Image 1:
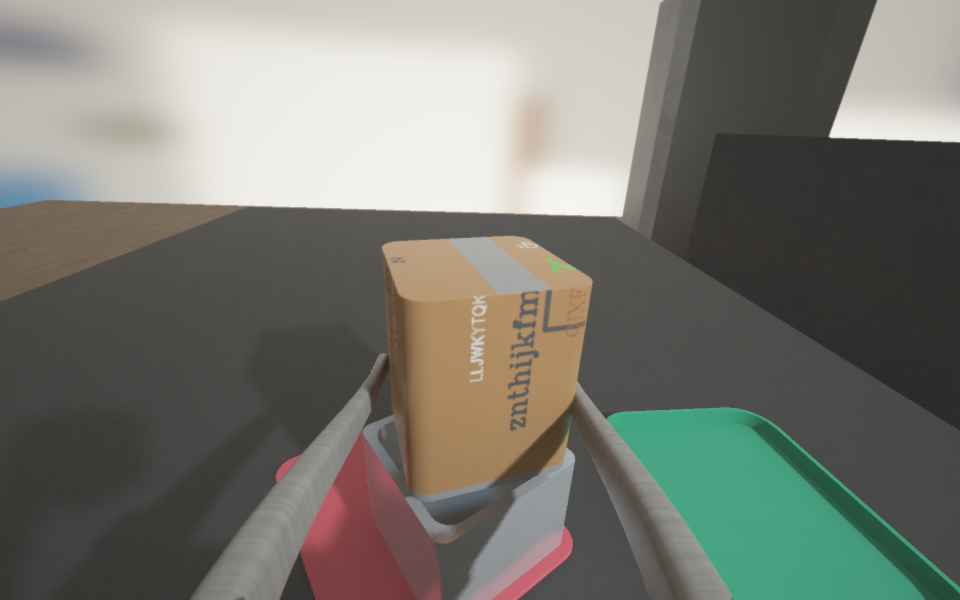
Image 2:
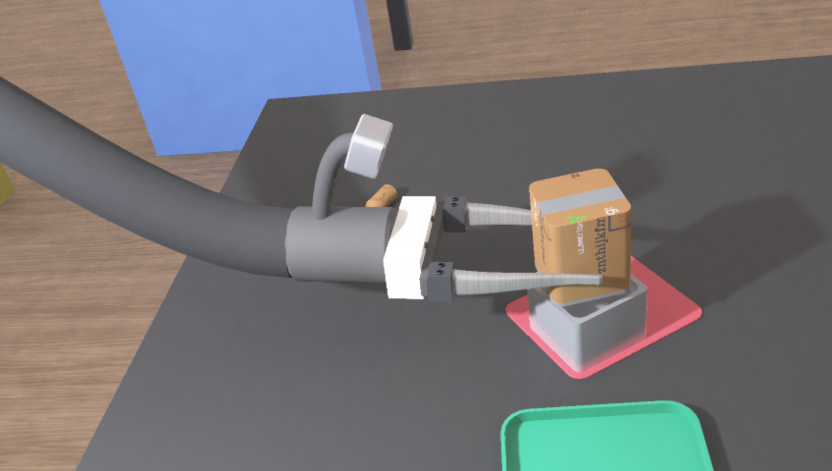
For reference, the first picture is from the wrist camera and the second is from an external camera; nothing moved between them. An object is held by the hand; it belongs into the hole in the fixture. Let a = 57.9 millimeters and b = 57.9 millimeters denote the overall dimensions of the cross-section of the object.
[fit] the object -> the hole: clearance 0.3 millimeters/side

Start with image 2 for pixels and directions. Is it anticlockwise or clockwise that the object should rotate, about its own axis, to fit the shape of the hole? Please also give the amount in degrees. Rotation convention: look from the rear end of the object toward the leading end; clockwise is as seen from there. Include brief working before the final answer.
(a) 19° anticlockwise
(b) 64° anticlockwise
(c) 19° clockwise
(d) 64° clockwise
Across its leading end, its midline runs from (543, 283) to (619, 267)
Matched to the hole, that would run from (549, 290) to (612, 260)
So it's rolled about 19° clockwise
Answer: a

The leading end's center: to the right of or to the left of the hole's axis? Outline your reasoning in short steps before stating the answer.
Leading end at (581, 275), hole at (585, 283)
Gap along the axis ≈ 9.6 mm
Pushed straight in, it lands at (581, 285)
Its miss has a component of 3.7 px to the left
Scale that way ≈ 1.36 px/mm
Offset = 3.7 / 1.36 = 2.7 mm
Answer: Left

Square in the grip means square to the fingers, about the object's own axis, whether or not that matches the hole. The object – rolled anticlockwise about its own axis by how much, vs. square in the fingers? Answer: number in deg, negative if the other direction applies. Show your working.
Across its leading end, its midline runs from (543, 283) to (619, 267)
Square in the fingers, that would run from (541, 275) to (621, 274)
So it's rolled about 18° anticlockwise
Answer: +18

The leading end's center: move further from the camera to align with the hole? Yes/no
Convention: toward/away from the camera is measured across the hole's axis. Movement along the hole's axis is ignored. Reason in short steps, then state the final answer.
Image 2: leading end at (581, 275), hole at (585, 283)
Image 1: leading end at (471, 429), hole at (465, 442)
Let g be the gap along the axis, d the offset away from image 2's camera, and s the offset to the right in image 2
s ≈ -2.7 mm
In image 2 it looks 6.0 mm out along the axis: 0.76 g + 0.64 d = 6.0
In image 1 it looks 2.1 mm across the axis (right is positive): -1.0 d = 2.1
Solving: g = 9.7 mm, d = -2.1 mm
Answer: Yes
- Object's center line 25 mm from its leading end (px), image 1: (473, 377)
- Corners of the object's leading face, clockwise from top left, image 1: (390, 397), (511, 378), (571, 468), (410, 507)
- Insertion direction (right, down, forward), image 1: [-0.04, 0.92, 0.40]
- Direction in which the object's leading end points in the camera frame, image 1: [-0.04, 0.92, 0.40]
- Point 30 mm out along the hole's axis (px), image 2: (584, 251)
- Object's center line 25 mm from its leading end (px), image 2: (580, 248)
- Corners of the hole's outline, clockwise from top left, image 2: (530, 278), (593, 249), (642, 288), (577, 320)
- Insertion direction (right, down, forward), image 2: [0.14, 0.80, 0.59]
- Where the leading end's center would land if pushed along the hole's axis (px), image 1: (470, 447)

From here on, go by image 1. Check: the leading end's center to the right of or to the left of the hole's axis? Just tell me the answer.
Right

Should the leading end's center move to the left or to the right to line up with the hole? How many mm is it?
2.1 mm left
